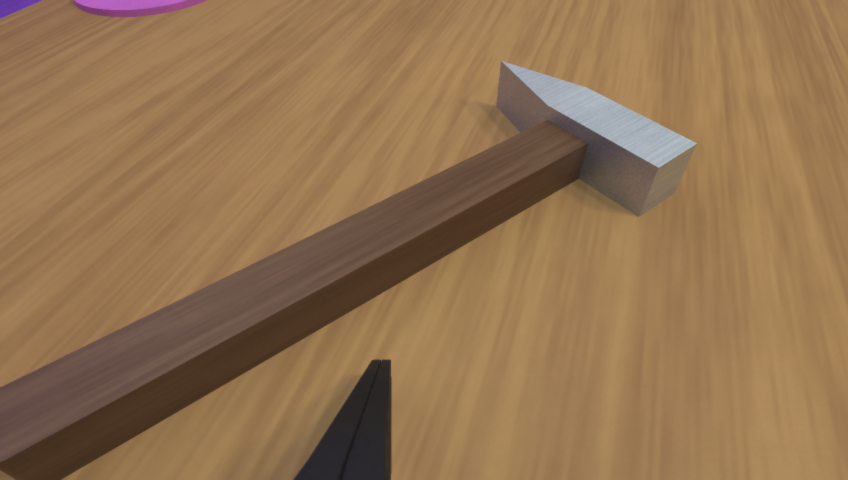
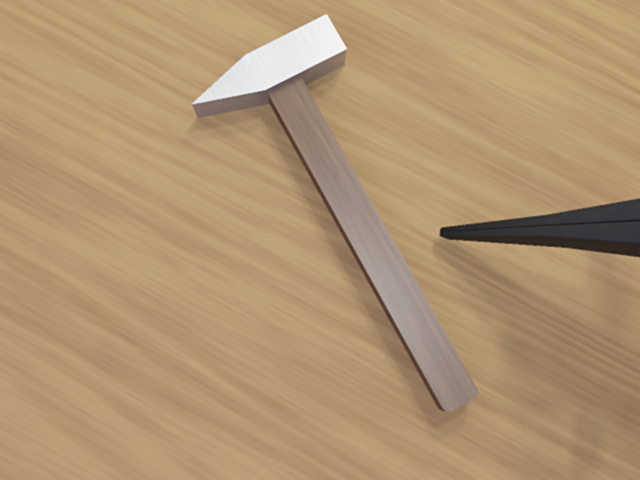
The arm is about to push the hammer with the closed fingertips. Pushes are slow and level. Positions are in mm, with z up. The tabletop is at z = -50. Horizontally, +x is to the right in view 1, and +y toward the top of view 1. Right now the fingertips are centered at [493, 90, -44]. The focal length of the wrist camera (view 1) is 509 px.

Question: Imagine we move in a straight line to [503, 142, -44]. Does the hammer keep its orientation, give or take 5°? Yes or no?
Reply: No
